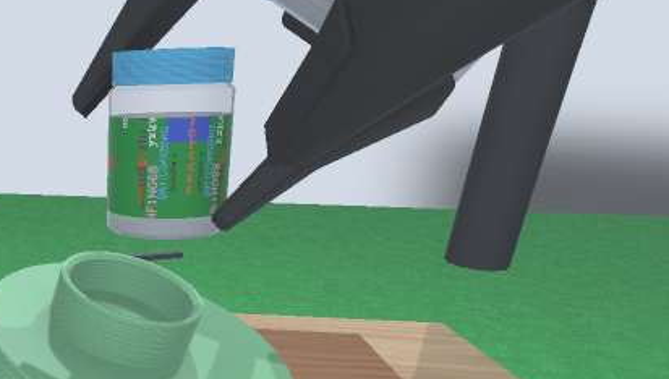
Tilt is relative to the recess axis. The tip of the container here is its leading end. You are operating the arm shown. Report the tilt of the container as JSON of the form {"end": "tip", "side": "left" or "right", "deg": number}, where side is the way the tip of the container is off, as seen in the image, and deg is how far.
{"end": "tip", "side": "right", "deg": 17}
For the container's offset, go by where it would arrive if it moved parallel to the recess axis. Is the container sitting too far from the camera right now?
Yes
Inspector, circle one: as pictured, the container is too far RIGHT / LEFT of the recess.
Right
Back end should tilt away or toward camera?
toward
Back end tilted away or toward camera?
away
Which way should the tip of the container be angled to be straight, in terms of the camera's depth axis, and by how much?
Away from the camera, 7°
